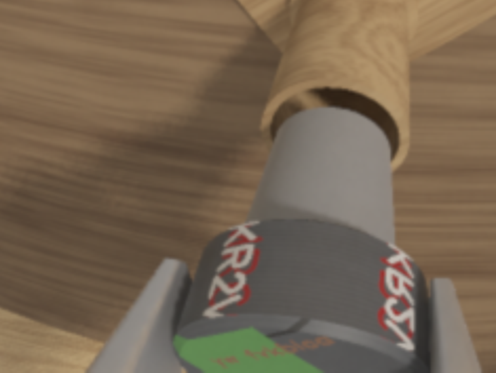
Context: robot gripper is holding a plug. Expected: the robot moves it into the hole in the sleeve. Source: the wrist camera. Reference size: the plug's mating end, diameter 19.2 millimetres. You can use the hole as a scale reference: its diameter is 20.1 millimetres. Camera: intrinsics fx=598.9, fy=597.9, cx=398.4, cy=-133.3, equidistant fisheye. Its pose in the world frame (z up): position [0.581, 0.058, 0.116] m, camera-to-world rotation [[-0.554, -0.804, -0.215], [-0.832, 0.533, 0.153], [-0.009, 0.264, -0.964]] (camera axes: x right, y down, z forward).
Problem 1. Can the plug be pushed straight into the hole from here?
Yes. It's lined up and straight, so push it straight in.

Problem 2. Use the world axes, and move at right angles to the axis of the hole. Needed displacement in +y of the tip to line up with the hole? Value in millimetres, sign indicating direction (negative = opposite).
+0.1

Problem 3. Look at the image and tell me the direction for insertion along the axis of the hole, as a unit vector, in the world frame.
[0.00, 0.00, -1.00]

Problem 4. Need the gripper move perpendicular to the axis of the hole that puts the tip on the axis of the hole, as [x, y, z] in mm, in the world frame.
[-0.2, 0.1, 0.0]
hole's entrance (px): [334, 137]
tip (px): [332, 151]
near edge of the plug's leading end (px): [338, 108]
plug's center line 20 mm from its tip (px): [317, 254]
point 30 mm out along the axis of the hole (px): [311, 296]
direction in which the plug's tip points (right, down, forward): [0.01, -0.27, 0.96]
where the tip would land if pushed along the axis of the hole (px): [334, 137]
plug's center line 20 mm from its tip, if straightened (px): [316, 253]
